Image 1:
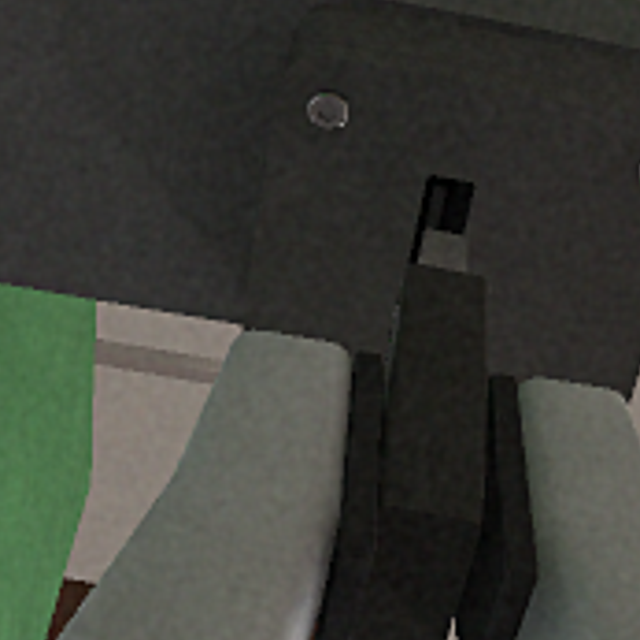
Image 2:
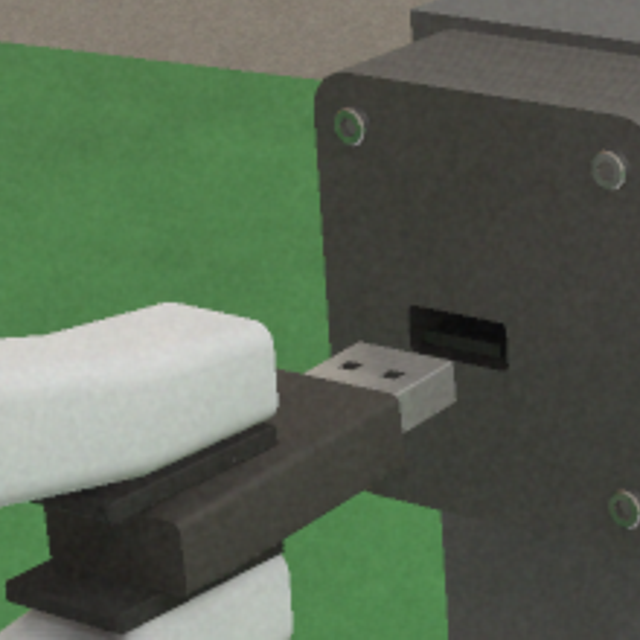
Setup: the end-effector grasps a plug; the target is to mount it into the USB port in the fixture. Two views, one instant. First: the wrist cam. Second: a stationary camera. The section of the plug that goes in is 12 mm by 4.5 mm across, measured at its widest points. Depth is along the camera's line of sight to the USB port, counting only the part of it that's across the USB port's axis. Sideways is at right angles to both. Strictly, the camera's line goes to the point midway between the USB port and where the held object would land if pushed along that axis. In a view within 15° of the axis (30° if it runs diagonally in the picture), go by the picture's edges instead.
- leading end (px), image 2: (408, 371)
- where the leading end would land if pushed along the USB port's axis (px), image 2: (465, 343)
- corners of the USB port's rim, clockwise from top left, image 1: (427, 174), (476, 183), (451, 285), (405, 278)
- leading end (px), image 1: (435, 282)
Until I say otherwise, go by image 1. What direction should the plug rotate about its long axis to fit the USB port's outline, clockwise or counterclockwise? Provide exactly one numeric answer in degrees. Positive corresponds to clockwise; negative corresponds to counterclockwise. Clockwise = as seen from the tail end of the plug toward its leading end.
0
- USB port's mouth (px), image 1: (440, 231)
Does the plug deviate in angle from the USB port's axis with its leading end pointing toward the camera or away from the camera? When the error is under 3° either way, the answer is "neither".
neither
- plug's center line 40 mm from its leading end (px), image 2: (149, 522)
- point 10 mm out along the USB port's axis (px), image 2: (396, 367)
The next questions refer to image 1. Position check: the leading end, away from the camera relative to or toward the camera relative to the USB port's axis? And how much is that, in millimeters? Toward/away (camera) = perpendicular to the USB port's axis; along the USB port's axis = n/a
away, 1 mm
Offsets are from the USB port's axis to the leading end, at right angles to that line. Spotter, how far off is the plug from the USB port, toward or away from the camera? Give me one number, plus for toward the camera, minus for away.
-1 mm
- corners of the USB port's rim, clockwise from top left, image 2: (407, 303), (506, 323), (508, 372), (410, 351)
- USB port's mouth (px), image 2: (457, 337)
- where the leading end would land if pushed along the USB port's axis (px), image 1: (434, 238)
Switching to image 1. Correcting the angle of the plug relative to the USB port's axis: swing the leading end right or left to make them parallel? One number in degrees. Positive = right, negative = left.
-3
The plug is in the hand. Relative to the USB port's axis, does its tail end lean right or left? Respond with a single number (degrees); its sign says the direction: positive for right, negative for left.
-3
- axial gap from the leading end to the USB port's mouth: 10 mm
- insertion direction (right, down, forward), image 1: [0.00, -0.50, 0.87]
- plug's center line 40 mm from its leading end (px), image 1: (410, 552)
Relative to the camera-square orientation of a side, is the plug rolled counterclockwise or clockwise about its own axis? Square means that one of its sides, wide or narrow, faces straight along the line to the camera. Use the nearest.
clockwise
